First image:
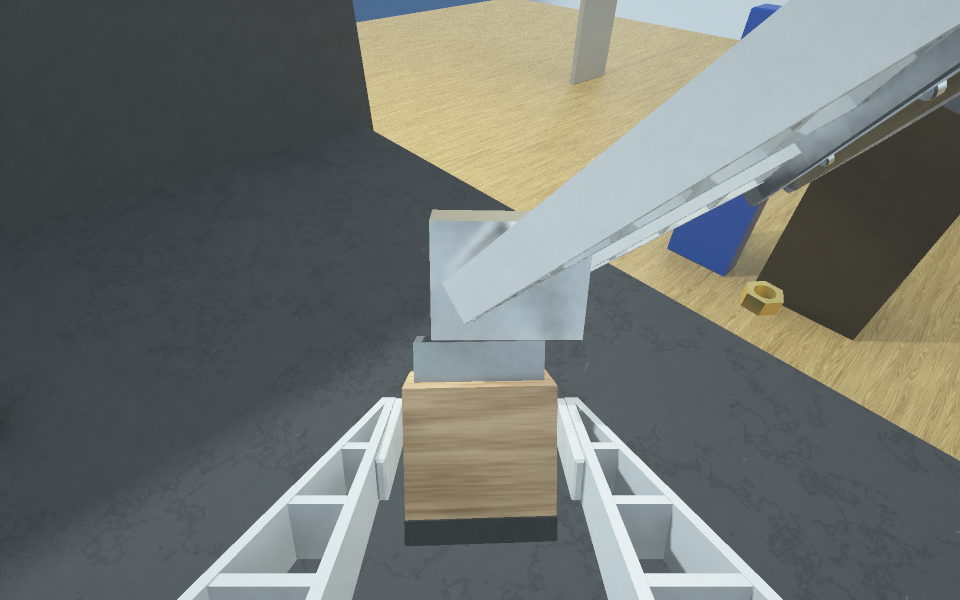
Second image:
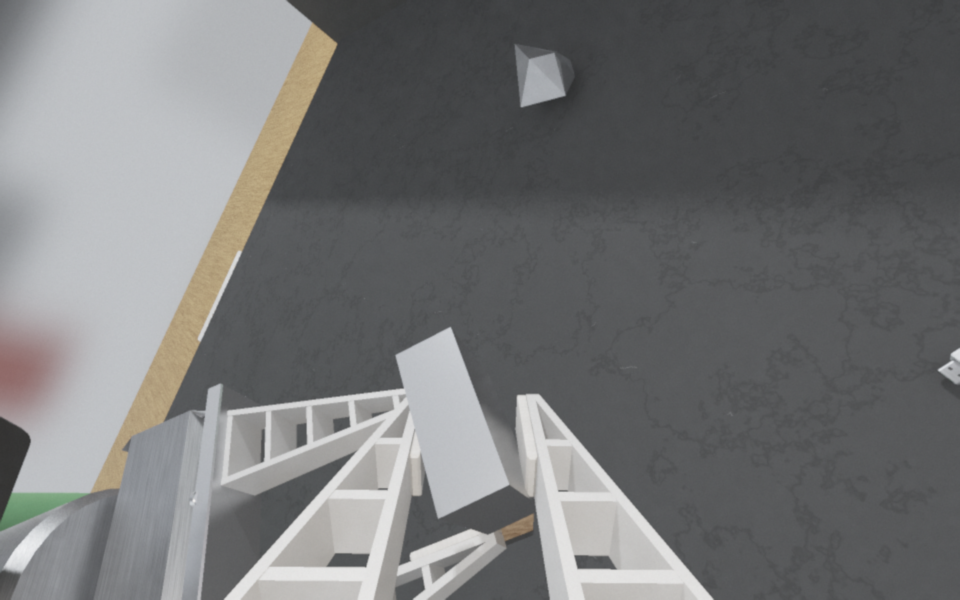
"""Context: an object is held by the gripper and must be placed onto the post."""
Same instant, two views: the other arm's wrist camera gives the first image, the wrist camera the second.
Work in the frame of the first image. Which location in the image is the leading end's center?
[504, 328]
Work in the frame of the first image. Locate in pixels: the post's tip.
[478, 338]
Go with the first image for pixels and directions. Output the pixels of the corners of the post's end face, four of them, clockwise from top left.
[417, 336], [538, 334], [544, 340], [413, 342]
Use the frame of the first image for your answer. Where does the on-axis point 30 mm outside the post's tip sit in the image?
[477, 212]
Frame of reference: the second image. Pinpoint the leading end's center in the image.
[489, 448]
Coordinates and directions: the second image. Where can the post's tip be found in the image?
[481, 428]
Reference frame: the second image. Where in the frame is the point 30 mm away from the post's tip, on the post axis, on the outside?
[469, 366]
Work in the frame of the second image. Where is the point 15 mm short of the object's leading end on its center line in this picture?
[467, 430]
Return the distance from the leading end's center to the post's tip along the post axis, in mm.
2.2
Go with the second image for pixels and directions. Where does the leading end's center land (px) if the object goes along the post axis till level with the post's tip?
[489, 451]
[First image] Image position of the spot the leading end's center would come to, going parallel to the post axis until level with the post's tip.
[504, 337]
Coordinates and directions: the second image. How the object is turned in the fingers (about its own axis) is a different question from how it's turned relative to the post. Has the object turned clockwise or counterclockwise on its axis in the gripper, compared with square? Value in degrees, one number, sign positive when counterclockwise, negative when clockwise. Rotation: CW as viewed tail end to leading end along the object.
20
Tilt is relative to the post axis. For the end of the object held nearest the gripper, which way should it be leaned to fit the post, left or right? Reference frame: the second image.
right
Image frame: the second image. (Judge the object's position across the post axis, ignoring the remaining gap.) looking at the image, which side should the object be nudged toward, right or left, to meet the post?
left
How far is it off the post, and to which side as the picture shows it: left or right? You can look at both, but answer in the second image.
1.1 mm to the right
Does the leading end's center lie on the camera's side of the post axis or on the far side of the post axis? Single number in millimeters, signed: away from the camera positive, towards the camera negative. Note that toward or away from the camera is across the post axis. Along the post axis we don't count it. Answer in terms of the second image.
-6.2
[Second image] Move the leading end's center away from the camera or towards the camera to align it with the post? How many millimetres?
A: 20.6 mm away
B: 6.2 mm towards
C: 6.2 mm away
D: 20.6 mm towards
C
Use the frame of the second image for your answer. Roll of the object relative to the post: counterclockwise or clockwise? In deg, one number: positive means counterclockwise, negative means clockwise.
1
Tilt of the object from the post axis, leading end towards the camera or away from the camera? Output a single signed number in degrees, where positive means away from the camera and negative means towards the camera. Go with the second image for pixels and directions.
4
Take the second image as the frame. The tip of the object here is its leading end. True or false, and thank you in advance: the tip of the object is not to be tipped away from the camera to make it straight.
True
